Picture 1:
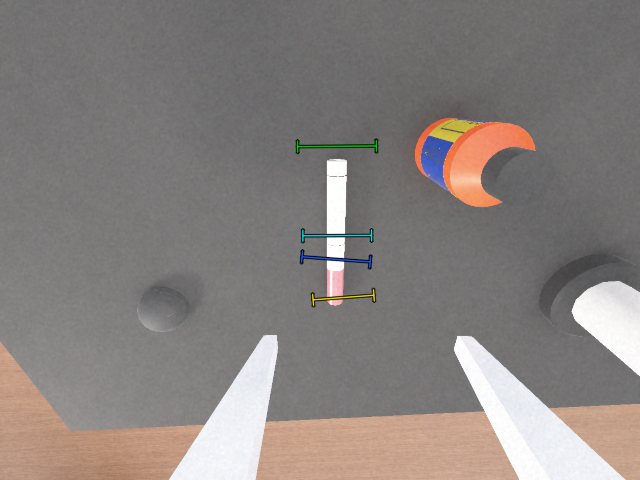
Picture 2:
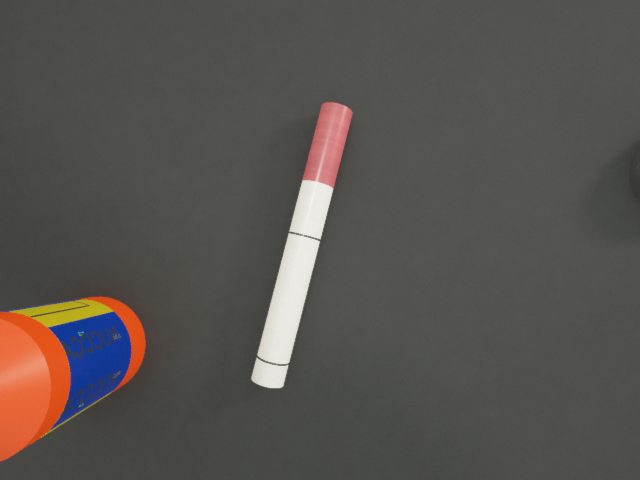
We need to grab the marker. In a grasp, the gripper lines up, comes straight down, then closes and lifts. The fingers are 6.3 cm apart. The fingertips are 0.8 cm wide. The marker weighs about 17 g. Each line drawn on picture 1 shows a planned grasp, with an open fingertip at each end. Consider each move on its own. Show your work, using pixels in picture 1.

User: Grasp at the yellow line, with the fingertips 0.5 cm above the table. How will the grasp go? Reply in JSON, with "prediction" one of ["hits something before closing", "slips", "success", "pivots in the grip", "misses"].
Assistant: Open fingertips: (313, 299) and (373, 295)
Way in: clear.
The fingers overlap it by 1.1 cm from their tips.
Width at the pads: 1.5 cm
Once gripped, the pads press on it head-on.
Weight: about 17 g
Center of mass: (335, 239), 6.9 cm horizontally from the middle of where it's gripped
The pads can hold that.
Answer: {"prediction": "success"}

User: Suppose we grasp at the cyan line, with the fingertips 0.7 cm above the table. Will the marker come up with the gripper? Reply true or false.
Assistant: Open fingertips: (302, 235) and (371, 235)
Way in: clear.
The fingers overlap it by 0.9 cm from their tips.
Width at the pads: 1.5 cm
Once gripped, the pads press on it head-on.
Weight: about 17 g
Center of mass: (335, 239), 0.3 cm horizontally from the middle of where it's gripped
The pads can hold that.
Answer: true
